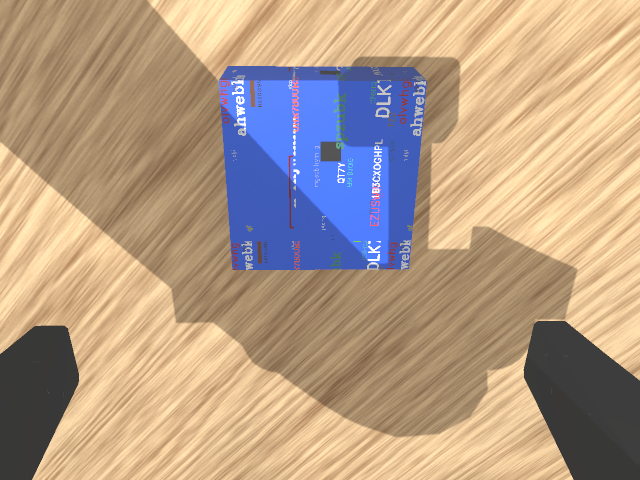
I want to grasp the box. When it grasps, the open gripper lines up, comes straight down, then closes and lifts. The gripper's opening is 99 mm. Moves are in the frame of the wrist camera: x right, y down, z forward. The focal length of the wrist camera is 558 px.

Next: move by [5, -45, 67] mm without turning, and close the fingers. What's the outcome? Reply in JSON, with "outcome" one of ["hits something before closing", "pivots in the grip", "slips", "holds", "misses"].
{"outcome": "misses"}
